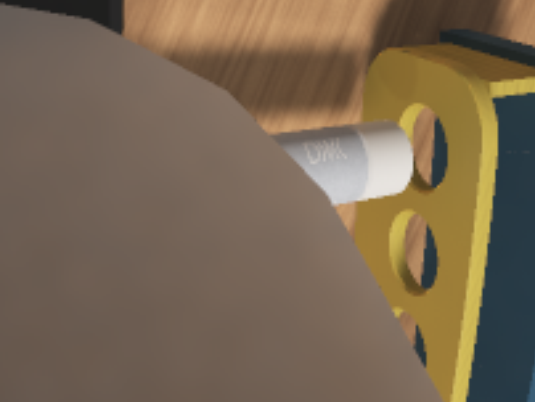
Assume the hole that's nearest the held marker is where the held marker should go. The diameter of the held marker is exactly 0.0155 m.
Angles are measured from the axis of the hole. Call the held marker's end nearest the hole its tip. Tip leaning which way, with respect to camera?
Away from the camera.
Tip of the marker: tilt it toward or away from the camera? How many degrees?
Toward, 6°
